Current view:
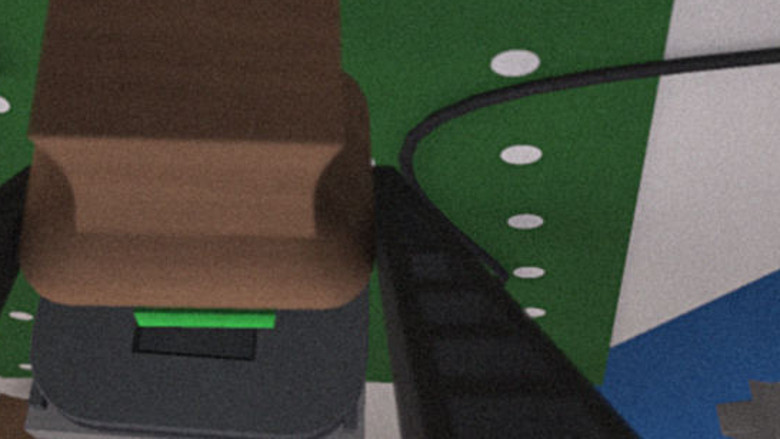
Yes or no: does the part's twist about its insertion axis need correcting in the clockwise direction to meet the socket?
Yes
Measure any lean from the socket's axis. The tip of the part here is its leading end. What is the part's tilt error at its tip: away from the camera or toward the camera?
The tip is off by 5° away from the camera.
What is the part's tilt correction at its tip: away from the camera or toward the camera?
The tip needs 5° toward the camera.
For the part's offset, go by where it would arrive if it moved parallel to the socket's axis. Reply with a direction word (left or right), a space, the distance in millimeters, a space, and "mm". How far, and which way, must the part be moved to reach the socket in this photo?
left 3.7 mm
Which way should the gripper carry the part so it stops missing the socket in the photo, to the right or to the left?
It should carry it to the left.
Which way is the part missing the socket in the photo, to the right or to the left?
It's missing it to the right.
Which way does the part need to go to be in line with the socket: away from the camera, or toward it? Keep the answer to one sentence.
It needs to go away from the camera.
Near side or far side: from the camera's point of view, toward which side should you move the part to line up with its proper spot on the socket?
Far side
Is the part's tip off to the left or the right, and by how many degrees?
The left, 2°
